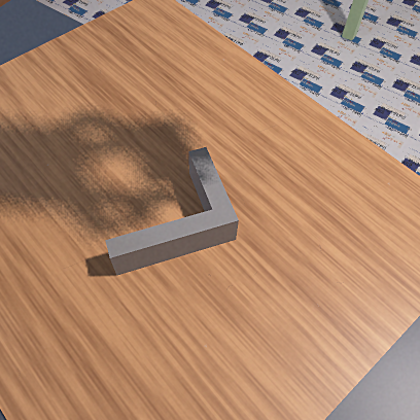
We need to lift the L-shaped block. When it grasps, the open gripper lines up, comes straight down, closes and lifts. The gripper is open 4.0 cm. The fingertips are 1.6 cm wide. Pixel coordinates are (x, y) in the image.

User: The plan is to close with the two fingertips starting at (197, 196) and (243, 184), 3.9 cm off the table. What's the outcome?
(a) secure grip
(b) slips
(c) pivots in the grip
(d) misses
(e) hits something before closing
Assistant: d
